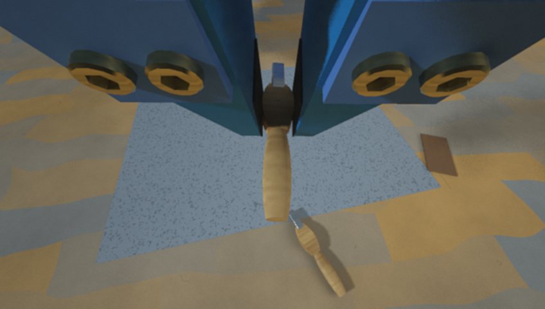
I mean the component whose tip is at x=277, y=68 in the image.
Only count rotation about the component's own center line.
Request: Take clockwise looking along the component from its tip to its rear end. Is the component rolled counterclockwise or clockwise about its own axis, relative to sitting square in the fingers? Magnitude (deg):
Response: 4.6 deg counterclockwise
